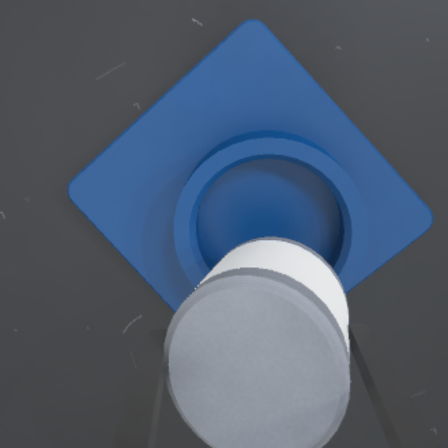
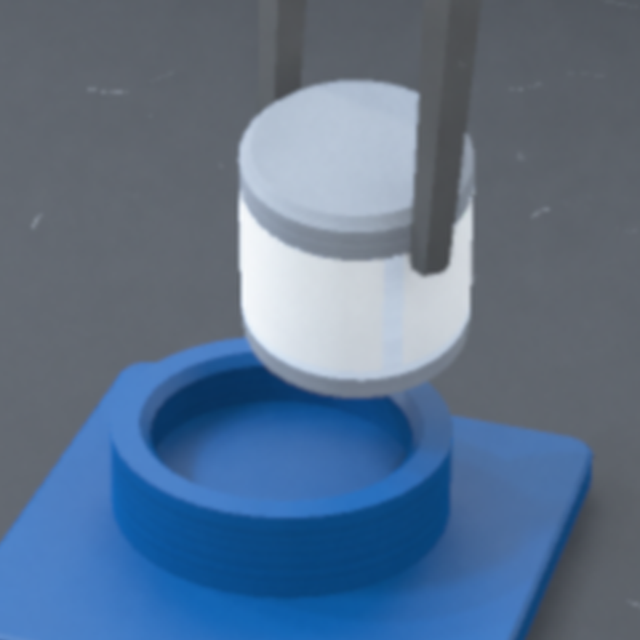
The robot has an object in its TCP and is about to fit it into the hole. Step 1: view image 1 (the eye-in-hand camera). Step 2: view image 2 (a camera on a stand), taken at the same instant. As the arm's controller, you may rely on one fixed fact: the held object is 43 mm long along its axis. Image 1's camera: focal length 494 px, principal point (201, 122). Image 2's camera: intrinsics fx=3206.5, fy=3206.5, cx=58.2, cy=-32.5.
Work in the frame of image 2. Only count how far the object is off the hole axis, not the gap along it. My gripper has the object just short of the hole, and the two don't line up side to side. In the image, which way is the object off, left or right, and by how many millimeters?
Right, 13 mm
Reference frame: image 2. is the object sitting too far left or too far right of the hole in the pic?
too far right
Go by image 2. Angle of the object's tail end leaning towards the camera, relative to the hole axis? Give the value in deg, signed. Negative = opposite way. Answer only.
13
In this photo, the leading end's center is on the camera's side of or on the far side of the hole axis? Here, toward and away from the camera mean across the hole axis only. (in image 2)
Far side
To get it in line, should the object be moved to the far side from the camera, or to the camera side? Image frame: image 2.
To the camera side, 10 mm.
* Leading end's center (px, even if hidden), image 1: (276, 304)
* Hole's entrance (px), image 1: (269, 233)
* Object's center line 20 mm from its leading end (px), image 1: (266, 331)
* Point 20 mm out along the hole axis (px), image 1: (272, 258)
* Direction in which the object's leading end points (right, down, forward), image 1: [0.27, 0.01, 0.96]
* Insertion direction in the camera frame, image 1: [0.09, -0.13, 0.99]
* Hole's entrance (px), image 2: (281, 422)
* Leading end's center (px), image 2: (355, 326)
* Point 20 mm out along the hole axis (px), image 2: (281, 326)
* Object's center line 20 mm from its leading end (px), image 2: (355, 244)
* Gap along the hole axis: 15 mm
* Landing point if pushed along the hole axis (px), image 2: (354, 395)
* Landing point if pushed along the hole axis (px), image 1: (273, 282)
